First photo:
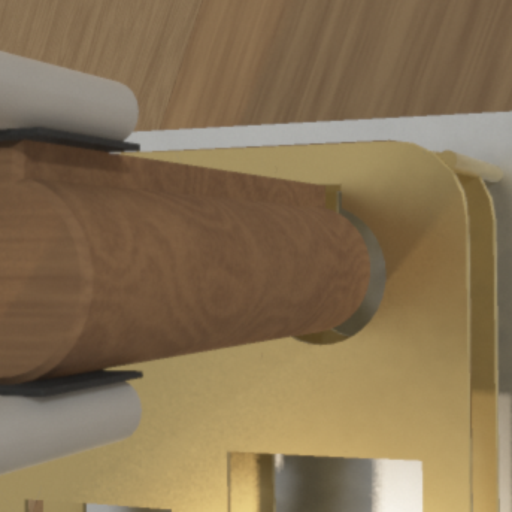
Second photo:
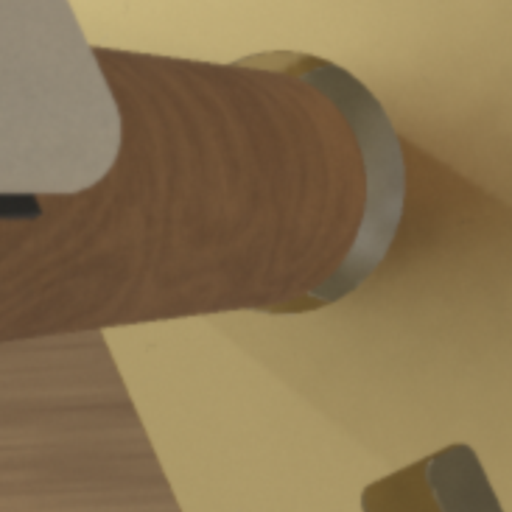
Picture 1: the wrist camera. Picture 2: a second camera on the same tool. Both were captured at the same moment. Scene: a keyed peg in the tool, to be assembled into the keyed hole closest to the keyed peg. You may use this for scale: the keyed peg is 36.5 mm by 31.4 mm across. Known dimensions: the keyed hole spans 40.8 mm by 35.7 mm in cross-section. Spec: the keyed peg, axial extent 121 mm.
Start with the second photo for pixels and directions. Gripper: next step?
It's lined up and straight, so slide it straight in.
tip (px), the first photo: [313, 269]
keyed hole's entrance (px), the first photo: [319, 274]
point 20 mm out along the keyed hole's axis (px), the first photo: [287, 276]
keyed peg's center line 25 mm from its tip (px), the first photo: [270, 270]
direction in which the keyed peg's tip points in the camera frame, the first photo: [0.32, 0.00, 0.95]
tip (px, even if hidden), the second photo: [258, 188]
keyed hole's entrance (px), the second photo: [279, 182]
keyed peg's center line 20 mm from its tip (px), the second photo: [197, 187]
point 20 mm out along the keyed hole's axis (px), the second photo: [219, 182]
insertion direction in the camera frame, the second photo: [0.32, 0.00, 0.95]
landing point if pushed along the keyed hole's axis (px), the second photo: [270, 188]
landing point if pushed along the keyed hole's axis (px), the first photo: [319, 268]
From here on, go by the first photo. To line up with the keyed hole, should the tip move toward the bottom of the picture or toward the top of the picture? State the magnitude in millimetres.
2 mm down
